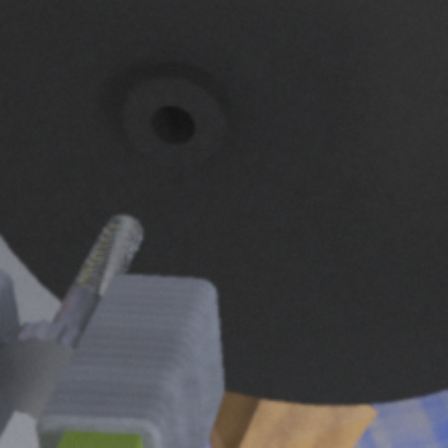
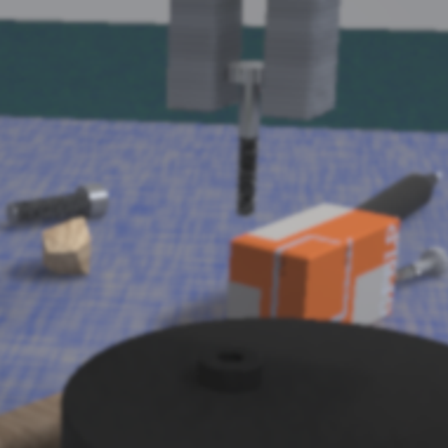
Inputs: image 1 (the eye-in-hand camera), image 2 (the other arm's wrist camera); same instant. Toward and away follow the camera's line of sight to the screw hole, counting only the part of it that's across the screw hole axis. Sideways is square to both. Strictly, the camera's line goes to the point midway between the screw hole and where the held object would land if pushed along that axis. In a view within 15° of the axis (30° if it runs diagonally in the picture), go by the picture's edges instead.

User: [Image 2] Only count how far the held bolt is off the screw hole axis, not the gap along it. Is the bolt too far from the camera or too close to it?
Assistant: Too far from the camera, by 1.8 mm.
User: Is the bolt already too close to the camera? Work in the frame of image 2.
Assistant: No
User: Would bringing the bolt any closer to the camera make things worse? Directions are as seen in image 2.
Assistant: No
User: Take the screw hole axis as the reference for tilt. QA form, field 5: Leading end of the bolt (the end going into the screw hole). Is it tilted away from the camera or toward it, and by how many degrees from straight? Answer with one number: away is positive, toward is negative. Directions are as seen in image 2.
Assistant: -3°
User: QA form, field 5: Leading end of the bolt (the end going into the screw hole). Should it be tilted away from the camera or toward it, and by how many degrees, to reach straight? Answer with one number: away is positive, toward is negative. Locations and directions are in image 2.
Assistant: 3°
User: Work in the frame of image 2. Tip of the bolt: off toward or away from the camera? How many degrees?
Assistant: Toward, 3°
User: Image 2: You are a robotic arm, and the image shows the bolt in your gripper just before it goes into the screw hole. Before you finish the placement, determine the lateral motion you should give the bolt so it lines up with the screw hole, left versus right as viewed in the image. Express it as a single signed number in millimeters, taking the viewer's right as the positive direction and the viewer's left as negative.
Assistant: -1.4 mm
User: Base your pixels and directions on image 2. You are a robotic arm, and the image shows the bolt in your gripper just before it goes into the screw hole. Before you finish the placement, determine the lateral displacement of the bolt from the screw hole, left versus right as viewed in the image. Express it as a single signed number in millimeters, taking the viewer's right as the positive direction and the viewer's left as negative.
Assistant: +1.4 mm
